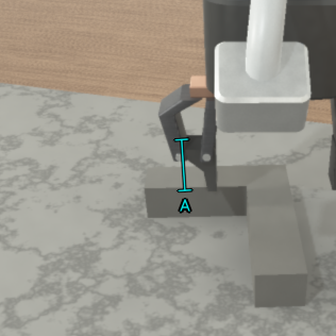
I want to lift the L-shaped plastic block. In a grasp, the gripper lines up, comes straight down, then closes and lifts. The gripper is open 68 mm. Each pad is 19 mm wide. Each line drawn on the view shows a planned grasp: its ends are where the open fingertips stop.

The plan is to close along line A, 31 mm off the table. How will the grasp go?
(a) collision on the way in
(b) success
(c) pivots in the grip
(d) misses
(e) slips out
d
